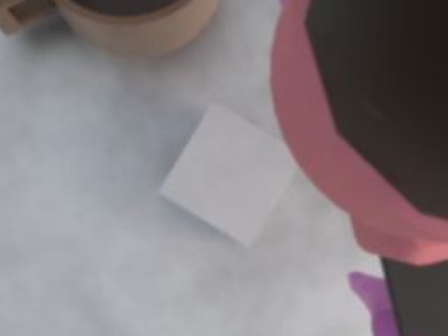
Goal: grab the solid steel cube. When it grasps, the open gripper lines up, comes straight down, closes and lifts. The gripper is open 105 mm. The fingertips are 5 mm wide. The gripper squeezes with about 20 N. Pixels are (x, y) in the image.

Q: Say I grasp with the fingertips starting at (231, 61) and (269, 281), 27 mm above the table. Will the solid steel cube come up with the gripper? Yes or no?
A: No
